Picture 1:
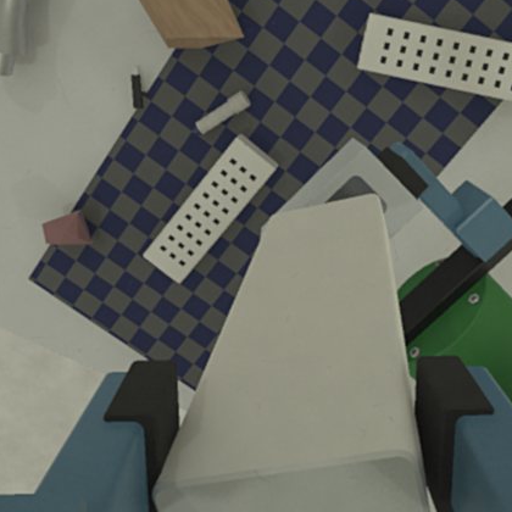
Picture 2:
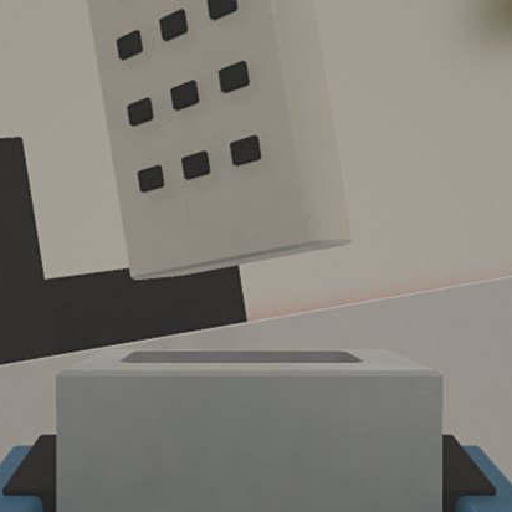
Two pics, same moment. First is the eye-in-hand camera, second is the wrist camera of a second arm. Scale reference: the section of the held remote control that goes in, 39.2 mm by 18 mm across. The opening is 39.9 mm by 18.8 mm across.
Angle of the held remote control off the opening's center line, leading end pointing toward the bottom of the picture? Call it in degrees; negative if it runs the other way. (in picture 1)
-6

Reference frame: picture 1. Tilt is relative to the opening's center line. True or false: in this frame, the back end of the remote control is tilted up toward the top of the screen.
False

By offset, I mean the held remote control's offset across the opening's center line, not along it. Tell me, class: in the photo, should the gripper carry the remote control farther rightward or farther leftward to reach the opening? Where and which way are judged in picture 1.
It should carry it farther rightward.

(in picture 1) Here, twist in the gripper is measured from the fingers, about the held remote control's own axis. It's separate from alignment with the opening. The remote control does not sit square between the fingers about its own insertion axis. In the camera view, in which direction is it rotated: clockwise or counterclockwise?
Counterclockwise

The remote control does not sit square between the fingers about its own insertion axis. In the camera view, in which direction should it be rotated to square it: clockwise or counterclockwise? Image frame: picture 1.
Clockwise

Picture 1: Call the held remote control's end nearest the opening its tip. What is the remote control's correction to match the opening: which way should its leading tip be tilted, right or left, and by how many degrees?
Left, 7 degrees

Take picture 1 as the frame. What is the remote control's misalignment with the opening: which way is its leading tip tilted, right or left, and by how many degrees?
Right, 7 degrees

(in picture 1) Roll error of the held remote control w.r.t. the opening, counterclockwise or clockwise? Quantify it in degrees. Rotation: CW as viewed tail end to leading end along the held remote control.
clockwise, 31 degrees

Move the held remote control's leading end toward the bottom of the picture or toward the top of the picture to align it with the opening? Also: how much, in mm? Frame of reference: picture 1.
down, 3.6 mm

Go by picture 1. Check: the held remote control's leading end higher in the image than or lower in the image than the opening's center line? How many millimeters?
higher, 3.6 mm
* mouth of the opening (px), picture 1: (335, 226)
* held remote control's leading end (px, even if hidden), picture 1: (328, 227)
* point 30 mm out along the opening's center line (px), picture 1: (343, 247)
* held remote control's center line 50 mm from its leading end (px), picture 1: (320, 287)
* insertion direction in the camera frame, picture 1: [-0.03, -0.21, 0.98]
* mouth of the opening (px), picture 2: (240, 356)
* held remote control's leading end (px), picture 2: (239, 262)
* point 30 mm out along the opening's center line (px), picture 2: (240, 184)
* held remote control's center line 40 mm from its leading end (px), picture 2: (204, 45)
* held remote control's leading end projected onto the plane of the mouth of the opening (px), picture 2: (239, 353)
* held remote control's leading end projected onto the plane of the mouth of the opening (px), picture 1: (324, 217)
